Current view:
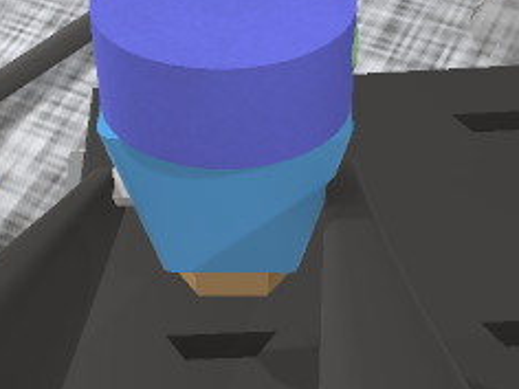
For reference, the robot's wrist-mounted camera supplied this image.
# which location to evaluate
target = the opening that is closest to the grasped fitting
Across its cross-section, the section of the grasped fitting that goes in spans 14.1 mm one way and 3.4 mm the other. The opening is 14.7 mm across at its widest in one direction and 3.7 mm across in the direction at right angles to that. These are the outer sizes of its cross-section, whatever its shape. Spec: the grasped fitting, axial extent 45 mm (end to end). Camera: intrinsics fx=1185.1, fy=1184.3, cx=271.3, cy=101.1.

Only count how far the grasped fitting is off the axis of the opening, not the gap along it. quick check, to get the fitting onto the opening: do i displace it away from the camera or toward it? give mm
toward the camera, 3.8 mm

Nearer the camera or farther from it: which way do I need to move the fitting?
Nearer the camera.

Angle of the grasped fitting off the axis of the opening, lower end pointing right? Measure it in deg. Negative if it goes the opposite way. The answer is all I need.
-6

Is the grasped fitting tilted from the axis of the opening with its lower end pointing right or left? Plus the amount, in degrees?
6 deg left

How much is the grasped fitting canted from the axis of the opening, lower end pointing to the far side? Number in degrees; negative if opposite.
-7

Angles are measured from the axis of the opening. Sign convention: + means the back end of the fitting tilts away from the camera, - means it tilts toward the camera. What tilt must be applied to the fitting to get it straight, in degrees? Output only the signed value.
-7

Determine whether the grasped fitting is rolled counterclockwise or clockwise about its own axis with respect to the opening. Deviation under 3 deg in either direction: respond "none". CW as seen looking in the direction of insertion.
none
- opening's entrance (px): (221, 345)
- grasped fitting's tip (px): (232, 285)
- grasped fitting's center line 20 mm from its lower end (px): (228, 172)
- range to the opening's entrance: 15.7 cm
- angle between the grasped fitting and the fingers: 65 deg
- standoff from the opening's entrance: 7.4 mm
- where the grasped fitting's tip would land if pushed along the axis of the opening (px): (238, 316)
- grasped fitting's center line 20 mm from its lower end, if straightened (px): (215, 189)
